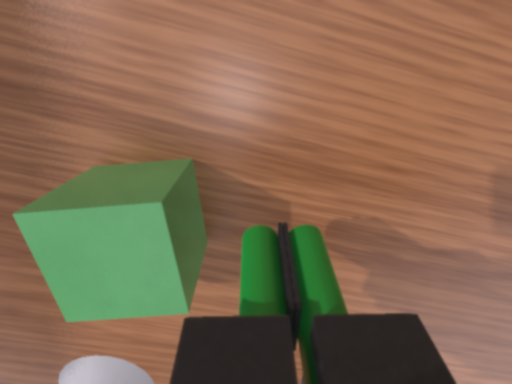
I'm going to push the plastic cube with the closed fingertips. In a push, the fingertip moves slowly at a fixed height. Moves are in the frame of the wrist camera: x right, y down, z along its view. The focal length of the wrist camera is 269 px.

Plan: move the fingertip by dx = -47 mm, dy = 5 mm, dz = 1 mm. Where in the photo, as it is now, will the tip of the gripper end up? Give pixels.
(154, 256)

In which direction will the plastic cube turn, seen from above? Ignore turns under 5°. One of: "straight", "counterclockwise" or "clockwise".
straight
